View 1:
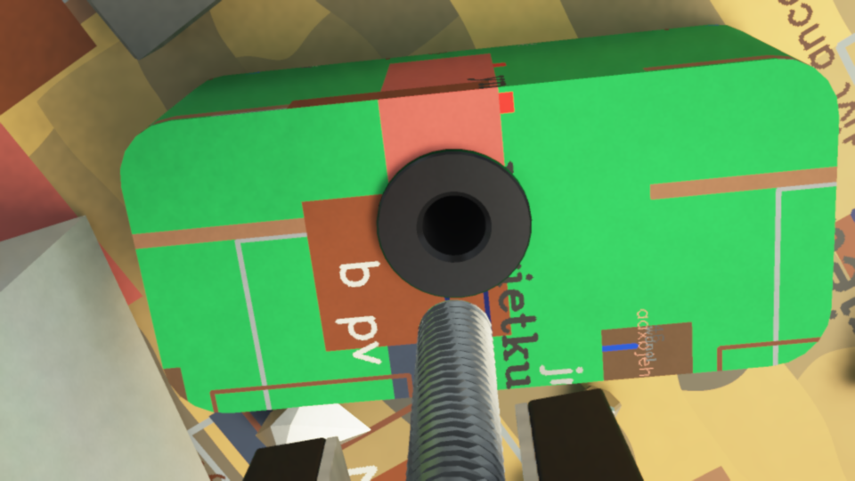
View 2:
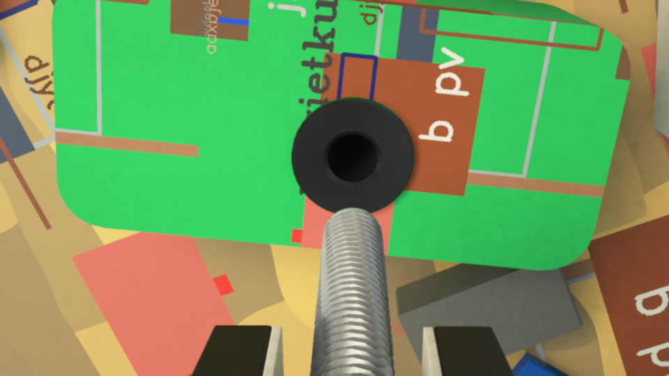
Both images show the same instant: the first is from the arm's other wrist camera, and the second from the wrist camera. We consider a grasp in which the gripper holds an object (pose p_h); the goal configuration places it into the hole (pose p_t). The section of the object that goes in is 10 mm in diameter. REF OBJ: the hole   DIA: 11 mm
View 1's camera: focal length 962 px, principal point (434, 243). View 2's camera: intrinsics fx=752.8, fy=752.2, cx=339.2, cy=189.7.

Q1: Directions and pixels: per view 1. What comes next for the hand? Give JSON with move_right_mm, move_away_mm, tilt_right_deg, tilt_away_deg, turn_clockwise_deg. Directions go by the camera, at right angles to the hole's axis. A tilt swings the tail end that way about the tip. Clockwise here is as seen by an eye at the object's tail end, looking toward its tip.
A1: {"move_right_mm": 0.0, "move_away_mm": -0.2, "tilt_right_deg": 0, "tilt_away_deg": 0, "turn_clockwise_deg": 0}
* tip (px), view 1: (454, 332)
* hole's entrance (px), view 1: (454, 227)
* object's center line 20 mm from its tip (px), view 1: (455, 409)
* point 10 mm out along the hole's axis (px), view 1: (454, 248)
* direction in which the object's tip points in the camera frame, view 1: [0.02, -0.35, 0.94]
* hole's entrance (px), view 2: (352, 159)
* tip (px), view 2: (352, 233)
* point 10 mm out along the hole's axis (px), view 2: (352, 174)
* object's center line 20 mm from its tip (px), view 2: (352, 290)
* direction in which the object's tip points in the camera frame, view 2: [0.02, -0.35, 0.94]
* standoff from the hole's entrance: 41 mm
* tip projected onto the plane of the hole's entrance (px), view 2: (352, 158)
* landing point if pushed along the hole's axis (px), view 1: (453, 228)
